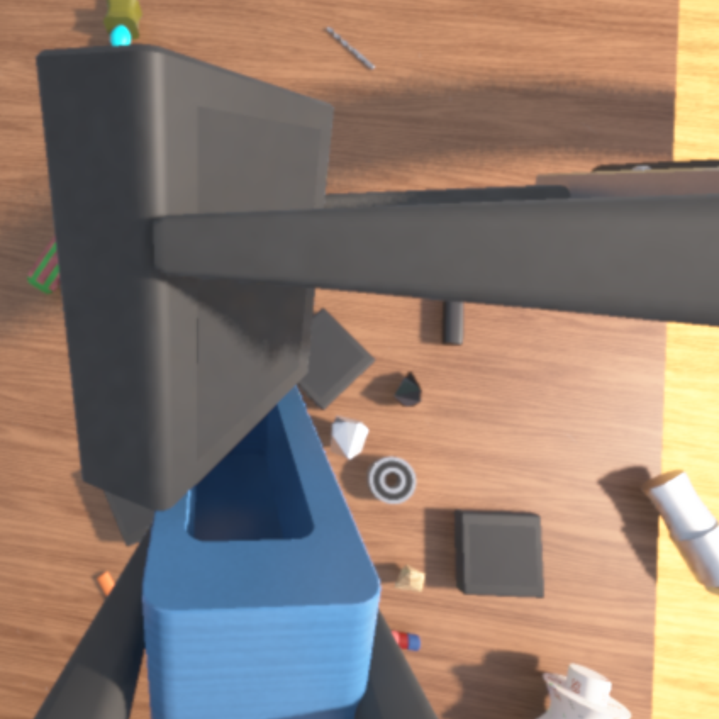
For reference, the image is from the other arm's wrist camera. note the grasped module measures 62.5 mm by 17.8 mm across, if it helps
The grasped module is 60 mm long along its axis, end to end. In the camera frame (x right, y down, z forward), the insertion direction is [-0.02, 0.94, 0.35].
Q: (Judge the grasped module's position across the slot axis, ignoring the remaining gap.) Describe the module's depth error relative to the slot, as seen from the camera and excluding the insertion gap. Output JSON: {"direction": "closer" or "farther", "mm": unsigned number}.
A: {"direction": "farther", "mm": 4}

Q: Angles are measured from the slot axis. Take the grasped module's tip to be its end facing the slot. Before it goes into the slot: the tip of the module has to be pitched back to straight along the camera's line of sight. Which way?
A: Toward the lens

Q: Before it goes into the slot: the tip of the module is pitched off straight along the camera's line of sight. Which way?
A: Away from the lens

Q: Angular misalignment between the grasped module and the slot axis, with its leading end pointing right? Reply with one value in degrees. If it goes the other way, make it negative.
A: -1.0

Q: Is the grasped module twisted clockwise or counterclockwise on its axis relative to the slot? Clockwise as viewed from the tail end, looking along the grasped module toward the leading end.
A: Clockwise

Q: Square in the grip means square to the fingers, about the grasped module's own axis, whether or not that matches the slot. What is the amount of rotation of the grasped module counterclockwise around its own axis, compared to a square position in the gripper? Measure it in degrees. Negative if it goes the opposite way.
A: -30.8
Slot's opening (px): (239, 433)
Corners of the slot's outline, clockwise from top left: (196, 376), (268, 376), (318, 538), (184, 542)
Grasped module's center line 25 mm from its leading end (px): (220, 299)
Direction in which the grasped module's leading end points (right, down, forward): [-0.04, 0.92, 0.40]
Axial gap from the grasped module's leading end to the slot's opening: 2 mm
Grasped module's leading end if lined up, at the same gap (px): (239, 424)
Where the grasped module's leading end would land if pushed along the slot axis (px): (217, 425)
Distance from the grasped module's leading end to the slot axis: 6 mm
